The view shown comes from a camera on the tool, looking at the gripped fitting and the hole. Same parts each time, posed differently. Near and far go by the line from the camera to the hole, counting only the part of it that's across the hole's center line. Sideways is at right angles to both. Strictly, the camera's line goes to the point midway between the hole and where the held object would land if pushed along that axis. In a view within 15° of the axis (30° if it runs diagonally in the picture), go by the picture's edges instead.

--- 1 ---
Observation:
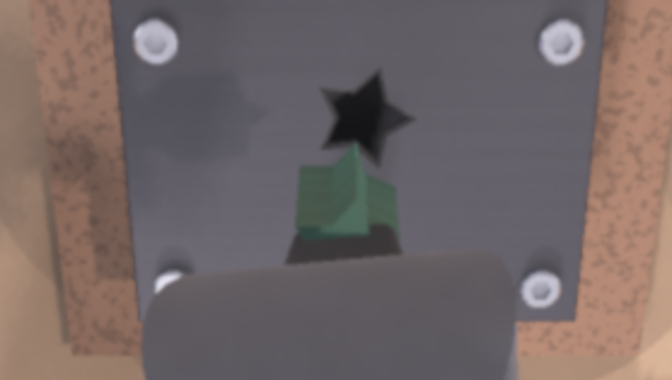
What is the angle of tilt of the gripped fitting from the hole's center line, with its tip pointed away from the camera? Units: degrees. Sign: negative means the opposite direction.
0.0
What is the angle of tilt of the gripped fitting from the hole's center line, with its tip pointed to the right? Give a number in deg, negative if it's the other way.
0.0
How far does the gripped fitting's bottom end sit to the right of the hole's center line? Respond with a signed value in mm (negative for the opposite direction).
-2.4
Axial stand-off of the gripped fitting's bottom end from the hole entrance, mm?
29.4 mm

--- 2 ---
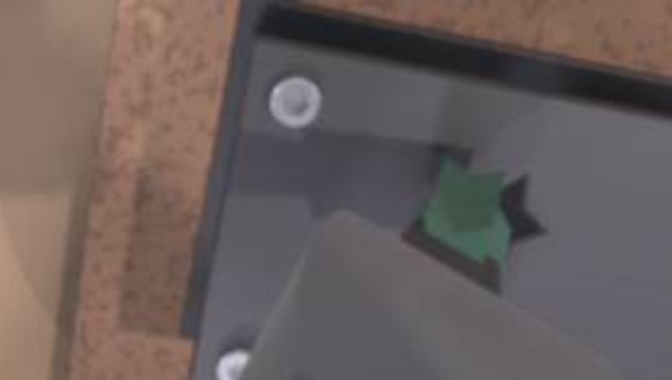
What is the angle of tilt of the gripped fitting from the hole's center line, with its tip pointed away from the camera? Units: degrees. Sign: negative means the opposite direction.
11.7
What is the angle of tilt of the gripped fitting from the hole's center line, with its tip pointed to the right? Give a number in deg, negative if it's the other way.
13.4
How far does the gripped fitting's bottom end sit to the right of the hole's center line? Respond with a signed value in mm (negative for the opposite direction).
-1.8
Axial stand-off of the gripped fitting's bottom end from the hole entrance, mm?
3.9 mm
